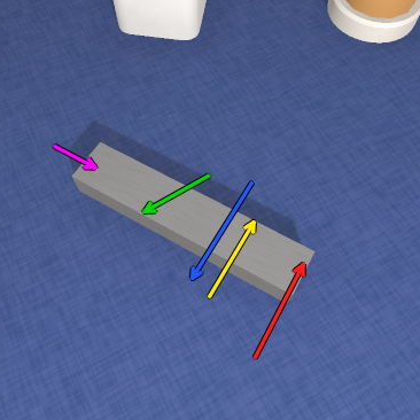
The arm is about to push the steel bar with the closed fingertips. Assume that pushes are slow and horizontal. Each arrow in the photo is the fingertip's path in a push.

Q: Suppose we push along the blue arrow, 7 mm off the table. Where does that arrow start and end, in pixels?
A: From [251, 182] to [192, 278]

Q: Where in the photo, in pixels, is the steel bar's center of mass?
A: [189, 219]

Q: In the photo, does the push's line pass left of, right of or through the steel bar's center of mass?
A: Right of it

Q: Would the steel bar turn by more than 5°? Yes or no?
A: Yes
